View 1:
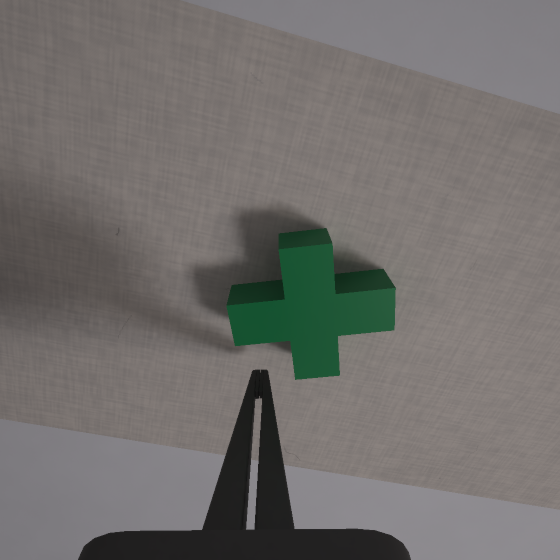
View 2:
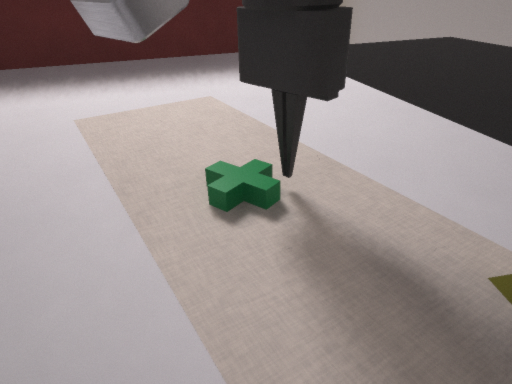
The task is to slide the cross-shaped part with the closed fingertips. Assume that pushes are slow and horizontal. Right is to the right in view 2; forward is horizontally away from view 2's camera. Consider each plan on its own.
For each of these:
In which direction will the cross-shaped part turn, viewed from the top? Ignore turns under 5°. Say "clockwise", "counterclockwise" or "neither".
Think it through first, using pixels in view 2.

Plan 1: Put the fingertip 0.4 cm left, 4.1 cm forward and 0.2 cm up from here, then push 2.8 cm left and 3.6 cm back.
Center of mass: (241, 183)
Path: (280, 156) to (253, 172)
The line of the push goes through the center of mass.
That leaves almost no lever to turn it.
Answer: neither

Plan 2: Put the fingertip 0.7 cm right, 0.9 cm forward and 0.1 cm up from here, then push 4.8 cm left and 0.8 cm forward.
Center of mass: (241, 183)
Path: (293, 171) to (244, 168)
Looking along the push, its line passes 2.7 cm right of the center of mass.
Pushing on the right turns it counterclockwise.
Answer: counterclockwise

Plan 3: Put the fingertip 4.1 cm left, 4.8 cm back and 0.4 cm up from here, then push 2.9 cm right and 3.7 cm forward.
Center of mass: (241, 183)
Path: (241, 199) to (274, 178)
Looking along the push, its line passes 2.4 cm right of the center of mass.
Pushing on the right turns it counterclockwise.
Answer: counterclockwise
